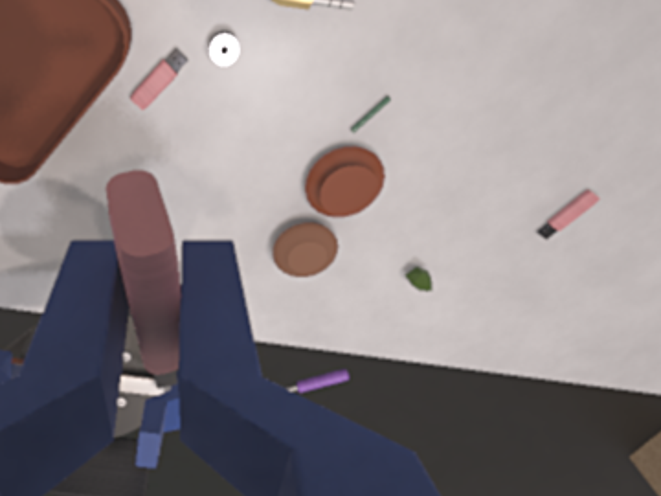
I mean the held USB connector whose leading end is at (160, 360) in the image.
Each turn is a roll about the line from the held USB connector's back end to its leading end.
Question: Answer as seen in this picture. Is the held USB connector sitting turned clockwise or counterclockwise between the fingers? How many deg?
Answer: counterclockwise, 16°

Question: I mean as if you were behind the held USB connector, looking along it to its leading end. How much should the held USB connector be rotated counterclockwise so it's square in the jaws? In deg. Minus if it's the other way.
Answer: -16
